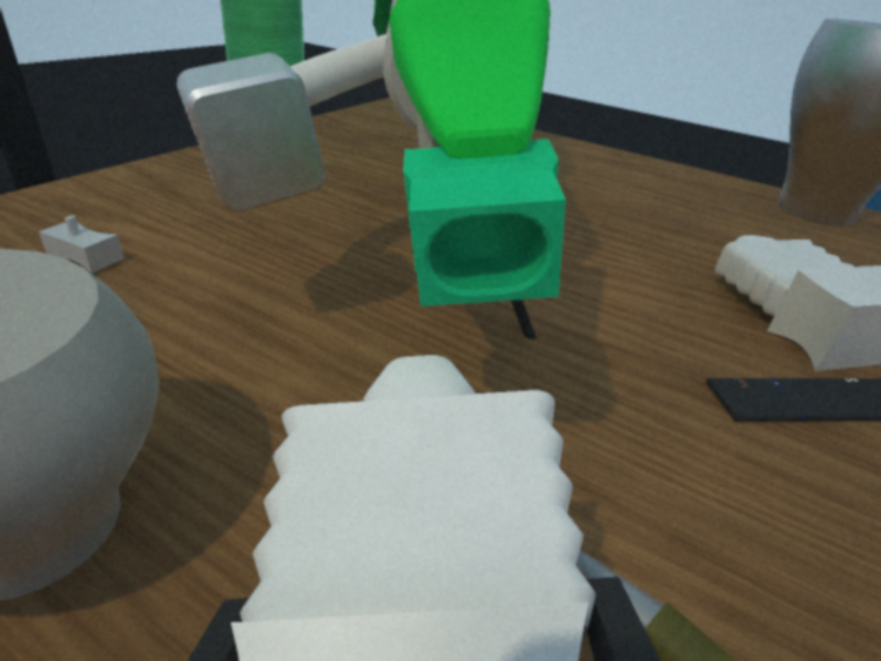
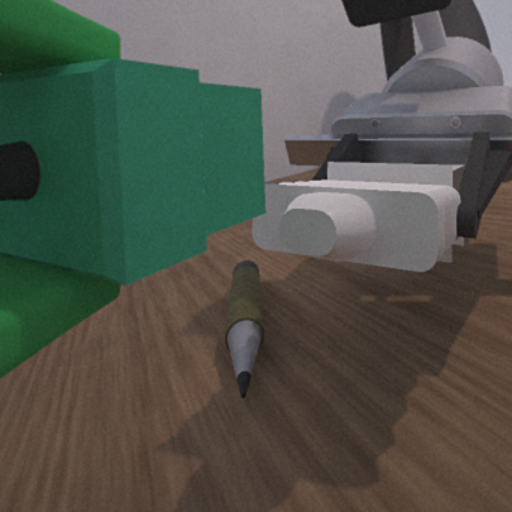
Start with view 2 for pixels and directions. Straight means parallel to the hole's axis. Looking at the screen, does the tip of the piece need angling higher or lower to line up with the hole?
Lower
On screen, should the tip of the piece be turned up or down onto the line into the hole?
down
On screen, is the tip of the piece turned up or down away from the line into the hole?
up
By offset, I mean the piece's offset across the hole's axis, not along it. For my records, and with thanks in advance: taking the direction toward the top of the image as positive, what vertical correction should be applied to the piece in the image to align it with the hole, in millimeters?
+21.7 mm
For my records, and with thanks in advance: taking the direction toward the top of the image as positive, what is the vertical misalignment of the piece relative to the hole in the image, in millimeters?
-21.7 mm
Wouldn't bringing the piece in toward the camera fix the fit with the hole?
No
